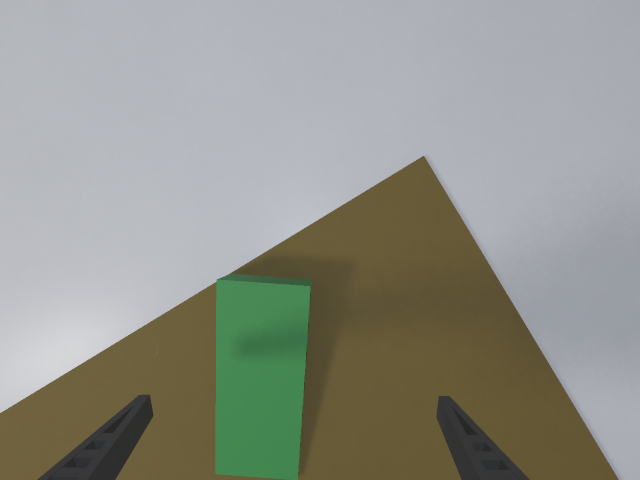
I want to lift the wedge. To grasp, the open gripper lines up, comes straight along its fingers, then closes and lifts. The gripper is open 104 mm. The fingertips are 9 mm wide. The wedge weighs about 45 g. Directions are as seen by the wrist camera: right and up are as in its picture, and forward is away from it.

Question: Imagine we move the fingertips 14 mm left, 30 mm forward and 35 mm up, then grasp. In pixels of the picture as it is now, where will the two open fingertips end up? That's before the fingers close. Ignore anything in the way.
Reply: (156, 296) and (383, 296)

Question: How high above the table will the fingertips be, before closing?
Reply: 13 mm

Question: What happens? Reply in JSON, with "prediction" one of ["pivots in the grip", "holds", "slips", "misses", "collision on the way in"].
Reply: {"prediction": "holds"}
